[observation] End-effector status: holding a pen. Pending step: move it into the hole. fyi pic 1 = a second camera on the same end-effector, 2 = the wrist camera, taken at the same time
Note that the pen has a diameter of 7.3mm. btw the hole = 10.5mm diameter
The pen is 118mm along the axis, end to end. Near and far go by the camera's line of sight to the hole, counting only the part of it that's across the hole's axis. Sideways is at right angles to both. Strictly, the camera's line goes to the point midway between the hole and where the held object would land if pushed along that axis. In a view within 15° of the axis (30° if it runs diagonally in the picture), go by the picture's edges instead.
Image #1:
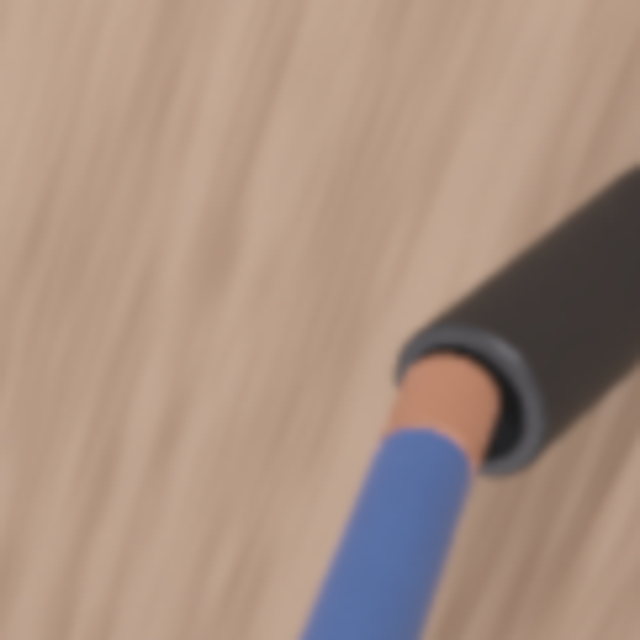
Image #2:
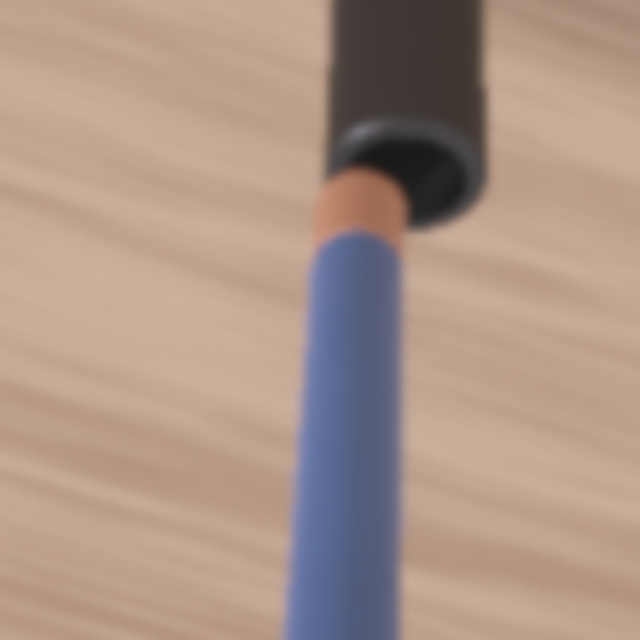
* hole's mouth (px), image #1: (467, 403)
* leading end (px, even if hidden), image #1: (450, 392)
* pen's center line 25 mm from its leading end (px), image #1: (387, 568)
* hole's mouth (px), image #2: (405, 180)
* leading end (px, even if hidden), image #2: (359, 207)
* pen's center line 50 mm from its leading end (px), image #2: (346, 535)
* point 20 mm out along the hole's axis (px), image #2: (403, 365)
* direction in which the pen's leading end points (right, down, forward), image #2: [0.02, -0.29, 0.96]
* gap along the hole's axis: 0.47 cm
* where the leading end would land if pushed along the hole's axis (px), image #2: (360, 165)
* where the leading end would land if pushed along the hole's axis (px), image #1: (482, 366)
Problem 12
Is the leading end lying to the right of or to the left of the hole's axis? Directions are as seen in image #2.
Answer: left
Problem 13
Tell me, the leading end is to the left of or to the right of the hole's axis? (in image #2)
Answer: left
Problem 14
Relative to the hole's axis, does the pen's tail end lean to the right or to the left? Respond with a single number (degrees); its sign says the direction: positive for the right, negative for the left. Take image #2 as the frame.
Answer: 0
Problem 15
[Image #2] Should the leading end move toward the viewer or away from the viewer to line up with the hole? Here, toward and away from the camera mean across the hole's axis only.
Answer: away
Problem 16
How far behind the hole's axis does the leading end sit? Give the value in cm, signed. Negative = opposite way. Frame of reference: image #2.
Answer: -0.16
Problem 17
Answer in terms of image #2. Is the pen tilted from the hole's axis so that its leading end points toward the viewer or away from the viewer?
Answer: away
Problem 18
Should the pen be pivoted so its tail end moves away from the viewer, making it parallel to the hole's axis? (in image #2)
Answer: yes
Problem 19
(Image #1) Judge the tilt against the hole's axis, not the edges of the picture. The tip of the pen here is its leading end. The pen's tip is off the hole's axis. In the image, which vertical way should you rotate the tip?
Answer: Down
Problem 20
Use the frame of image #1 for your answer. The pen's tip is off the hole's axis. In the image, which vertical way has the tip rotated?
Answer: Up
